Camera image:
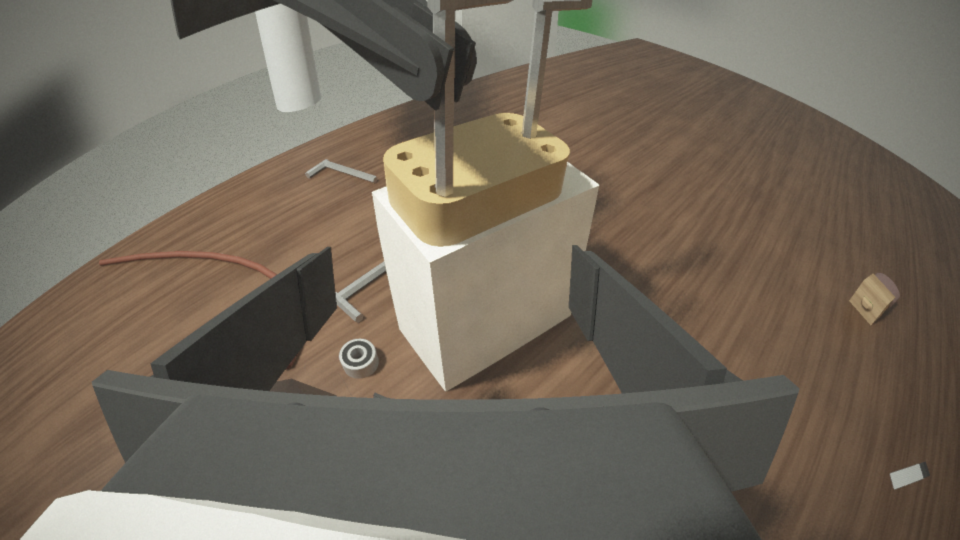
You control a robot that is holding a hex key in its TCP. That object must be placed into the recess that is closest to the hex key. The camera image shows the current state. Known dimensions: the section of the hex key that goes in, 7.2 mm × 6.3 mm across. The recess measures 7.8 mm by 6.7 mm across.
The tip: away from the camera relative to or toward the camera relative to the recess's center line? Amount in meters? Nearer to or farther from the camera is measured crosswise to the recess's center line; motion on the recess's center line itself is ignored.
Toward, 0.0027 m
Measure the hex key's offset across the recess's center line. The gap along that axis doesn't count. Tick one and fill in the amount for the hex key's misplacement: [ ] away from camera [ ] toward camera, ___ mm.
Toward camera, 2.7 mm
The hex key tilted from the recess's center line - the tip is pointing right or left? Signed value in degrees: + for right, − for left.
0
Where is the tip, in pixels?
[444, 191]
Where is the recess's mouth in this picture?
[438, 188]
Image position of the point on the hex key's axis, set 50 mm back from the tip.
[443, 68]
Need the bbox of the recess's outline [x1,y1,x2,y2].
[429, 183, 446, 194]
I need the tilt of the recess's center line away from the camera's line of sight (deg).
53 deg
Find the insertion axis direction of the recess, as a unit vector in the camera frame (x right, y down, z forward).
[-0.04, 0.67, 0.74]
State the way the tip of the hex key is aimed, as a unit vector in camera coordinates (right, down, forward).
[-0.04, 0.67, 0.74]
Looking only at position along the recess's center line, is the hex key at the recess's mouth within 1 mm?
Yes
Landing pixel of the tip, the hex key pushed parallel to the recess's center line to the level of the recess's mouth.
[444, 192]
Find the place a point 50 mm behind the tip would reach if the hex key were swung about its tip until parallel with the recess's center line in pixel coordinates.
[443, 68]
